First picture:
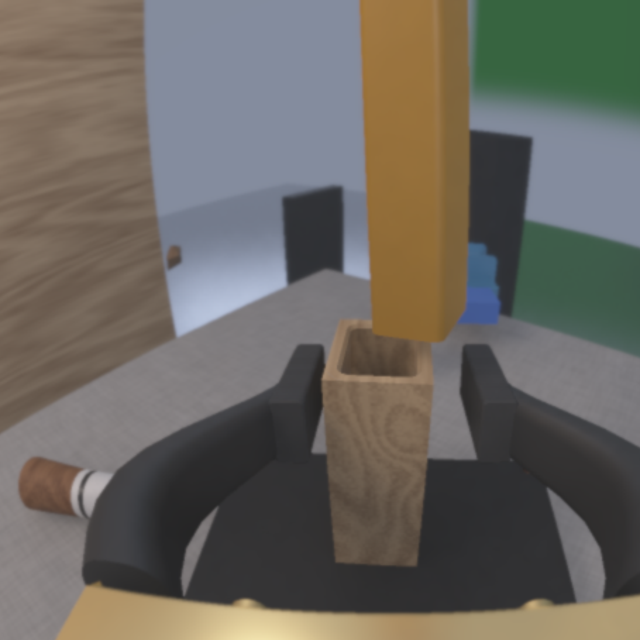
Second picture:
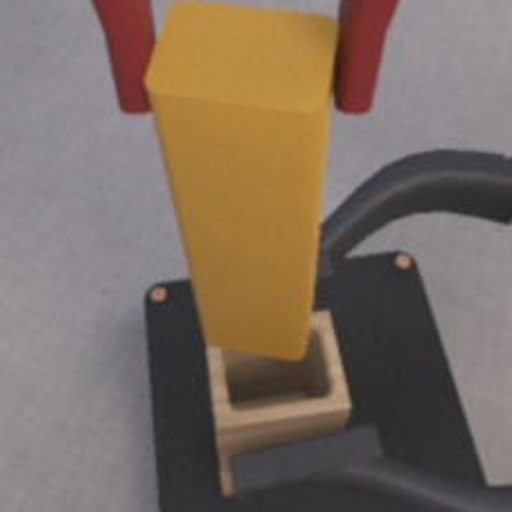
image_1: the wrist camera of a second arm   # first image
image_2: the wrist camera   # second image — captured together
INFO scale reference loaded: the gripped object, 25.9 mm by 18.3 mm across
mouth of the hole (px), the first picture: (381, 347)
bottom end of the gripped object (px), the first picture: (421, 318)
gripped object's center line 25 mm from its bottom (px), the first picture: (421, 223)
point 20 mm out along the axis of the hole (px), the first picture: (382, 275)
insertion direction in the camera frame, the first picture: [-0.03, 0.85, 0.53]
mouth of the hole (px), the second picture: (275, 366)
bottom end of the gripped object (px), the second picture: (259, 318)
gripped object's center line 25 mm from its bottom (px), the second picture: (256, 279)
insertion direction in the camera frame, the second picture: [0.00, 0.62, 0.79]
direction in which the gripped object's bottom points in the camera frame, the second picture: [0.04, 0.57, 0.82]
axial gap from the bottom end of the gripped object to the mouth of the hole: 7.5 mm
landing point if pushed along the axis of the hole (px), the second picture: (258, 330)
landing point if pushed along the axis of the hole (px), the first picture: (420, 344)
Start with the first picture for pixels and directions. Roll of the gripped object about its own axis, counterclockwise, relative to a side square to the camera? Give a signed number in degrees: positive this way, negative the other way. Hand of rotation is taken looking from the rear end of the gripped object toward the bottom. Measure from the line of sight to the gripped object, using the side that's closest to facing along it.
-18
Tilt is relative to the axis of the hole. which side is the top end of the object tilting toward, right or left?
left
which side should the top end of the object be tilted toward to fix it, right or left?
right
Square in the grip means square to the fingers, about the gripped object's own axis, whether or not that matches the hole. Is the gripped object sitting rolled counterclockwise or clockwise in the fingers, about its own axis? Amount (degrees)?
clockwise, 11°
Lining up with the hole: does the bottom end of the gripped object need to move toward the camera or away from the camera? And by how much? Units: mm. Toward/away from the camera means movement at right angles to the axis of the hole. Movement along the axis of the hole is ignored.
toward, 2.7 mm
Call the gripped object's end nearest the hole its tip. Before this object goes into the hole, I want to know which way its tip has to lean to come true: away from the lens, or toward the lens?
Away from the lens
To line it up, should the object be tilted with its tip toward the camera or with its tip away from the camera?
Tilt it 3° with its tip away from the camera.
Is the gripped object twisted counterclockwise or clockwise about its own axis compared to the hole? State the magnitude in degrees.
clockwise, 19°
